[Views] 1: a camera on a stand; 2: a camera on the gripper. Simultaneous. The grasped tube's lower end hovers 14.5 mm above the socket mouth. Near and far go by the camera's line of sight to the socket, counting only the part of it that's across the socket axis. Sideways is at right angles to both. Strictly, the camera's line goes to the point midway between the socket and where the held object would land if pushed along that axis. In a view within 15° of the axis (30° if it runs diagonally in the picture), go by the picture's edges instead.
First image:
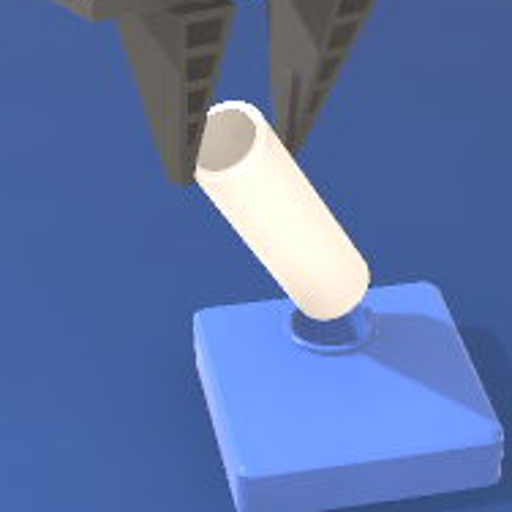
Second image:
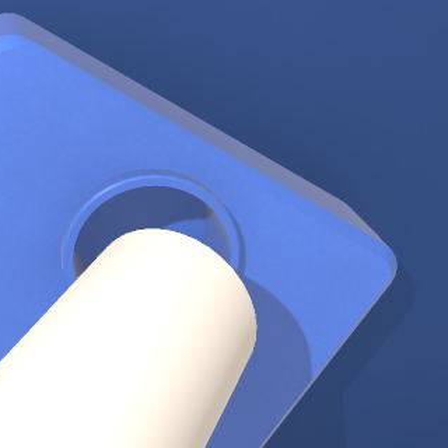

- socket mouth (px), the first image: (331, 321)
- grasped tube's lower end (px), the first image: (331, 283)
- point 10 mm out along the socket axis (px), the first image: (330, 295)
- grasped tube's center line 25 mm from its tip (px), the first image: (300, 243)
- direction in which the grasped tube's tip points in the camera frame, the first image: [0.32, 0.34, 0.89]
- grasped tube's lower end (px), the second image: (170, 307)
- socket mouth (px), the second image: (151, 258)
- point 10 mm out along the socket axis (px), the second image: (164, 290)
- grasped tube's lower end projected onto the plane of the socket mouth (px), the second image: (151, 259)
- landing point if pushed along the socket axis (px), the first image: (331, 321)

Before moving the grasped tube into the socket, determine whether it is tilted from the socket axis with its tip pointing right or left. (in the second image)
right

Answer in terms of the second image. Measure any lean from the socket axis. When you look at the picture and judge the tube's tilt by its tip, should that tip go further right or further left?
The tip should go further left.

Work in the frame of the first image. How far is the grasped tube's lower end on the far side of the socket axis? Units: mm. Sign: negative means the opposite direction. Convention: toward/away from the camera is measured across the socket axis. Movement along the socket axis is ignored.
-0.1

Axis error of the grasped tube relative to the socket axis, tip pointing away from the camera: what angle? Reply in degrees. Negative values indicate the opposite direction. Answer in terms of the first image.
24

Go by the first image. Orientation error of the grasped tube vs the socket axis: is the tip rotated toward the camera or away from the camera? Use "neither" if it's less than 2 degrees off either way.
away
